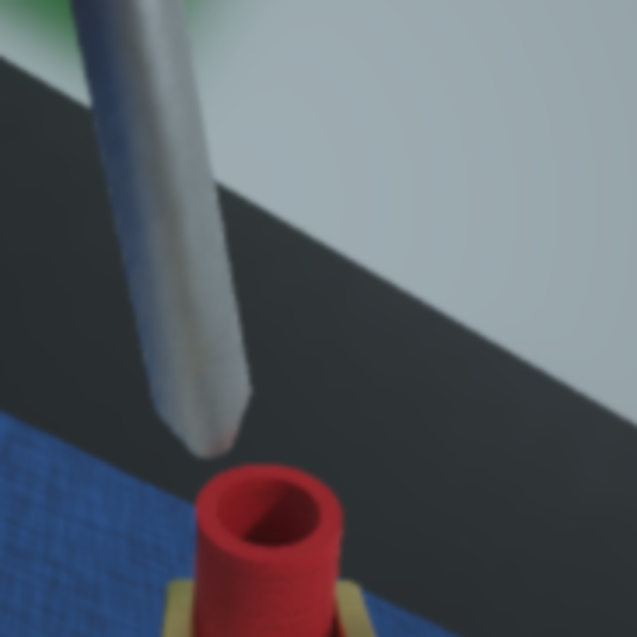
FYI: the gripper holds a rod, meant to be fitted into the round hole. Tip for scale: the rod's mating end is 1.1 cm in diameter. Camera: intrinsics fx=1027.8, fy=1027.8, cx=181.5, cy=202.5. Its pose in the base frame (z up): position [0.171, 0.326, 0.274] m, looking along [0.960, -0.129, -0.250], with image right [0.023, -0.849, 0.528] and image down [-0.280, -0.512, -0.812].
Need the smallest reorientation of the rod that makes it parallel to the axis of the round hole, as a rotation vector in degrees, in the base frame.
[10, -1, 2]
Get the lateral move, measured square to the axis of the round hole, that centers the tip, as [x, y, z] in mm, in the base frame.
[2.4, -6.0, 4.0]
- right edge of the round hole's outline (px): (321, 513)
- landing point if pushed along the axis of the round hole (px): (209, 522)
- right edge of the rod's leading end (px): (232, 442)
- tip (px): (211, 444)
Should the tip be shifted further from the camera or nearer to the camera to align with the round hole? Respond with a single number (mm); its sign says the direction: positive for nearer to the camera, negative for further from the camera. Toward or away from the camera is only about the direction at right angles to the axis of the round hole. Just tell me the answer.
-3
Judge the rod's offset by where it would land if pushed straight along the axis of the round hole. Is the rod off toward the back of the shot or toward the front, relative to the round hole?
Toward the front
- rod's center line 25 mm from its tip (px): (173, 249)
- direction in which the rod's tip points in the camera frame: [0.17, 0.92, 0.35]
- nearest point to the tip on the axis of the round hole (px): (272, 433)
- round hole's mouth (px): (268, 510)
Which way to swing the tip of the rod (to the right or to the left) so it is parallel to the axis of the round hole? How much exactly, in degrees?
11° left
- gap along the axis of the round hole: 11 mm
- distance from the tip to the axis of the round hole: 8 mm
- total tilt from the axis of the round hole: 11°
